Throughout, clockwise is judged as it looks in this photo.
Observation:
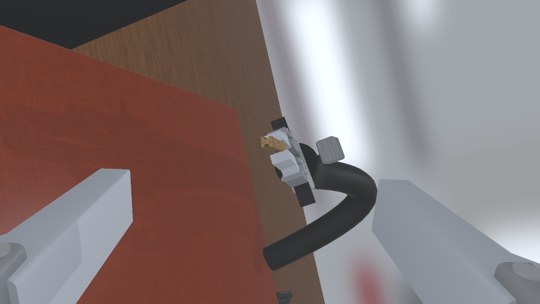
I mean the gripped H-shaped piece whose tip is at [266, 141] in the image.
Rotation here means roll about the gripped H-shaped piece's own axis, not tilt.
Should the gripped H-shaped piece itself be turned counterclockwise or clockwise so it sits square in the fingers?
counterclockwise
